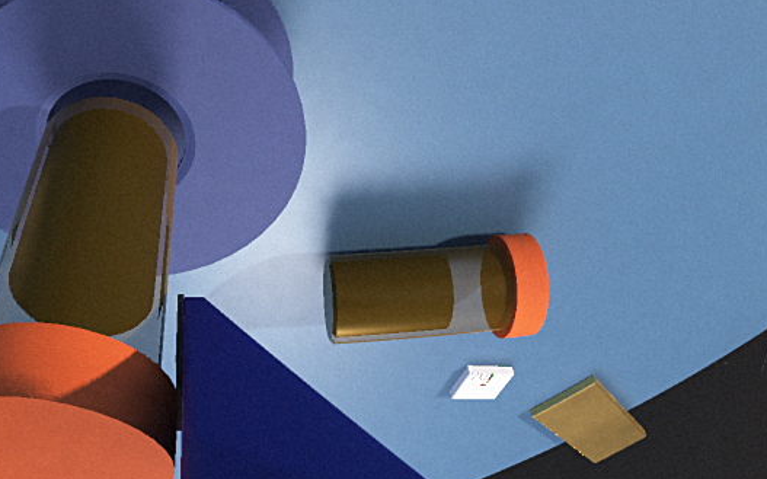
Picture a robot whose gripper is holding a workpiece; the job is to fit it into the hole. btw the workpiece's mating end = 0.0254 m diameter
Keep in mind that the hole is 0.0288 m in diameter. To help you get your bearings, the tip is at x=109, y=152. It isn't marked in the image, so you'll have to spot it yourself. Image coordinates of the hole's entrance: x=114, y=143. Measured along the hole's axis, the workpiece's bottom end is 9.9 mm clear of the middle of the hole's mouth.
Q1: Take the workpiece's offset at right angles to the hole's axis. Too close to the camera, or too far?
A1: Too close.
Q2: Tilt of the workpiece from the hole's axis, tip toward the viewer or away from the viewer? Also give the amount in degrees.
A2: 0°
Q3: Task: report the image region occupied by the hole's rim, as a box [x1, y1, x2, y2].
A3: [44, 82, 185, 197]
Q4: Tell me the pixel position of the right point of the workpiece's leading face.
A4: x=169, y=165
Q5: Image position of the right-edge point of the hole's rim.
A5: x=183, y=158
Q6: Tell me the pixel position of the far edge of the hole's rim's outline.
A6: x=102, y=195
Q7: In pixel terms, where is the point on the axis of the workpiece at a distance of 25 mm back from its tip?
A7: x=88, y=249
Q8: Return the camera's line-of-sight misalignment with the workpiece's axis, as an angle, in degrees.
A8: 38
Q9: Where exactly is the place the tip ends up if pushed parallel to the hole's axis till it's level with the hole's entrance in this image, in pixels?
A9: x=116, y=122
